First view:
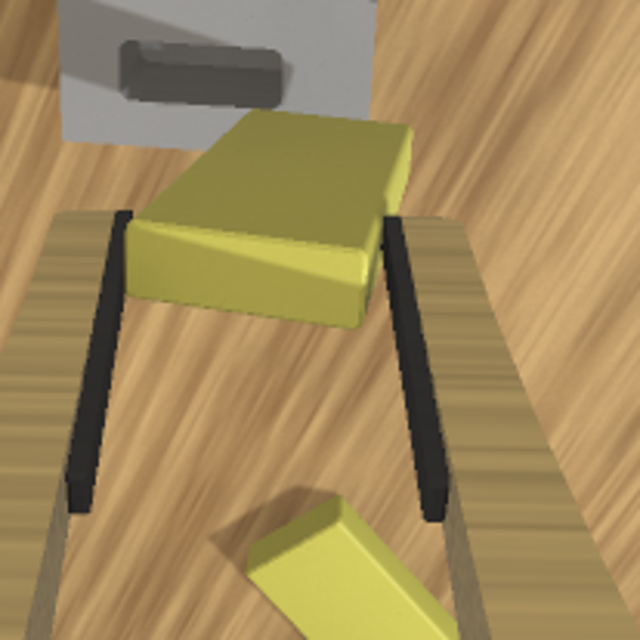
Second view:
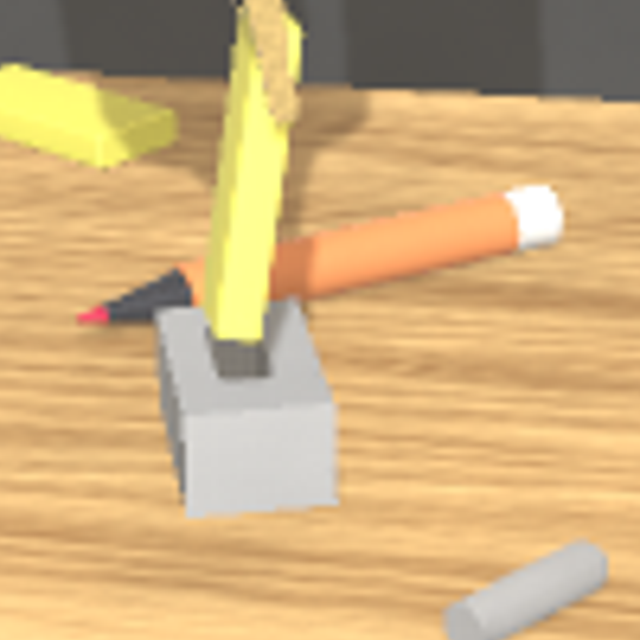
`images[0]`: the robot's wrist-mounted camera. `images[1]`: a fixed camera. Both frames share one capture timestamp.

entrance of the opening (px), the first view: [200, 75]
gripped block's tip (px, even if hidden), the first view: [328, 142]
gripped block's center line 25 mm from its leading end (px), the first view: [297, 189]
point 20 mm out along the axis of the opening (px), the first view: [179, 126]
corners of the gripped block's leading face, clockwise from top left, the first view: [251, 110], [410, 127], [406, 176], [248, 158]
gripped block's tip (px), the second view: [229, 323]
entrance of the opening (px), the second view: [238, 350]
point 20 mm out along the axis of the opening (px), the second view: [234, 248]
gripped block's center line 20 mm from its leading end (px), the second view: [244, 213]
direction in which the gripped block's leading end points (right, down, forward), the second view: [-0.14, 0.99, 0.08]
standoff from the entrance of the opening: 14 mm
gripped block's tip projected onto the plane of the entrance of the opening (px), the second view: [232, 398]
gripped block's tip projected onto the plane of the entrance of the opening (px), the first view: [331, 105]

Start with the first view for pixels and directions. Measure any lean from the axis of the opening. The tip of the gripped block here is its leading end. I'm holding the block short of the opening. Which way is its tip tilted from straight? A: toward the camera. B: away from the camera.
B

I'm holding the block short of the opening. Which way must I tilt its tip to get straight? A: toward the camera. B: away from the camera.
A

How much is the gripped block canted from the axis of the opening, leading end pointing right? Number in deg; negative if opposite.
9

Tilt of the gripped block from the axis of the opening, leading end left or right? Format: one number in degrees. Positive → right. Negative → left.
9
